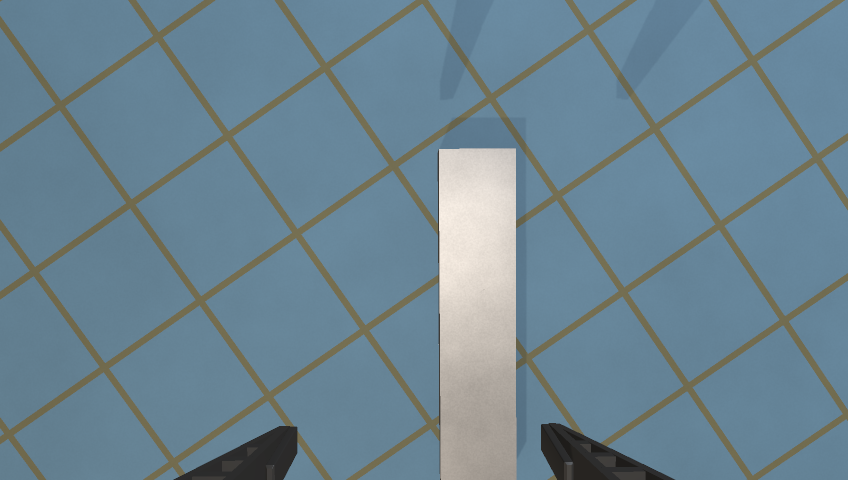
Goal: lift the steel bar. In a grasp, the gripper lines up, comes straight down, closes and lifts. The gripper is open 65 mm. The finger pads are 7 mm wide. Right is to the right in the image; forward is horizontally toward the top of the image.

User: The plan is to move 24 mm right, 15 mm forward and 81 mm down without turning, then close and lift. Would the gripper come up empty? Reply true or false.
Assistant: true

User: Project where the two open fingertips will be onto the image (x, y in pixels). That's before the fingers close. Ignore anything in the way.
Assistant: [399, 325] and [554, 324]

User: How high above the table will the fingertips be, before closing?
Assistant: 19 mm

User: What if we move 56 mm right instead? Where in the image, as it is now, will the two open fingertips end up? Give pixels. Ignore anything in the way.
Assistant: [506, 438] and [747, 435]
